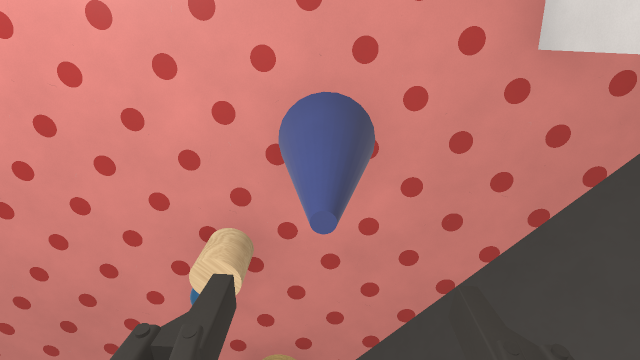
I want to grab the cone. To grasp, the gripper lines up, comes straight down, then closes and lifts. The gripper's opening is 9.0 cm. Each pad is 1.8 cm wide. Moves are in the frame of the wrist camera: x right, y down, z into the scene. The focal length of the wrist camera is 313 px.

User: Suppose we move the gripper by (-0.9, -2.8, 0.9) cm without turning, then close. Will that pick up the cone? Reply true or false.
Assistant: true
